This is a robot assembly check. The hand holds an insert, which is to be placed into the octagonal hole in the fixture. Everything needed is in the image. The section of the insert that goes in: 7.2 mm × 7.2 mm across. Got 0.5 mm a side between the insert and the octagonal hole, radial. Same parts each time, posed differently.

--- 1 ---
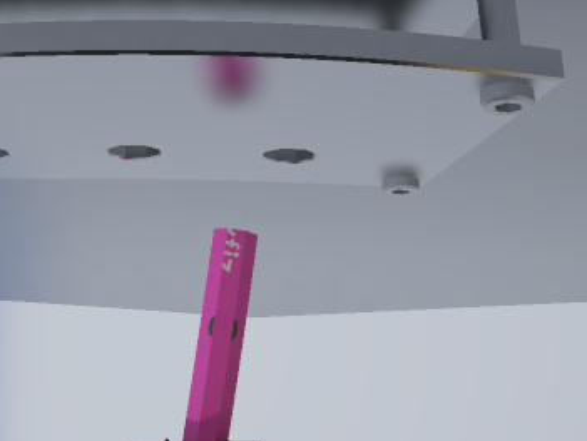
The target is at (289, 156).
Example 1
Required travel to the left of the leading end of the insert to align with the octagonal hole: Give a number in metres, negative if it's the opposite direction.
-0.0088
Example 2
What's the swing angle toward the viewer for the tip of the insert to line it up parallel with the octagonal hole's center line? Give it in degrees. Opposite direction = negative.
1

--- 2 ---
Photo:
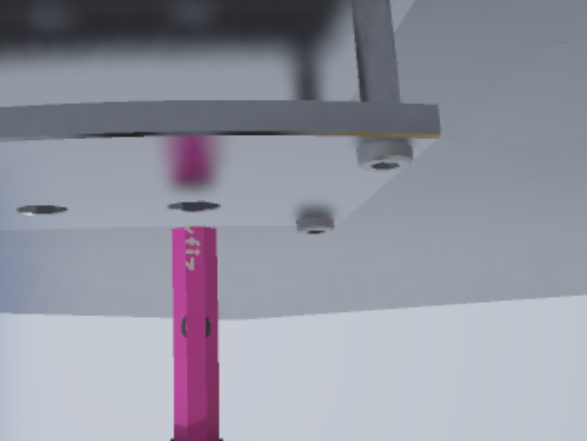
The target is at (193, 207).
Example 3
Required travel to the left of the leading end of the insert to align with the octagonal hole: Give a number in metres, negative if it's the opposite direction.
0.0000
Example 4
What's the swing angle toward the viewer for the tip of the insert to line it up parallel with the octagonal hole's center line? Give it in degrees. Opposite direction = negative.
0

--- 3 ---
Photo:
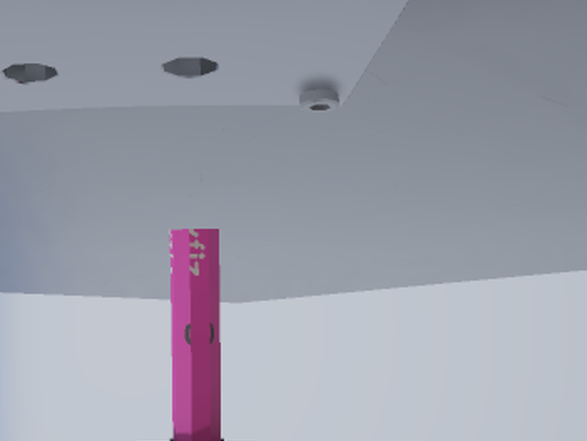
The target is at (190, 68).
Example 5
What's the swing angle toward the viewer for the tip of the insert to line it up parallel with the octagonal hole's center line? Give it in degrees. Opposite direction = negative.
-9

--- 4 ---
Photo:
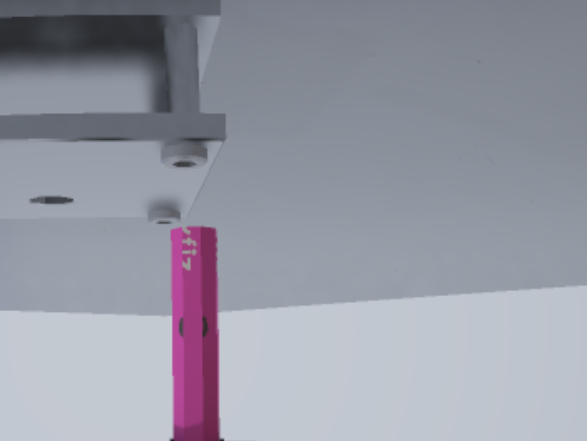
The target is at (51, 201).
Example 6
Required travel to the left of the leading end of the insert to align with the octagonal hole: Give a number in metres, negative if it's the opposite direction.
0.0250
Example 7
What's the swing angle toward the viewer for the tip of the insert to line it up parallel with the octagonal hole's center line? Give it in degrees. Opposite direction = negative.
0
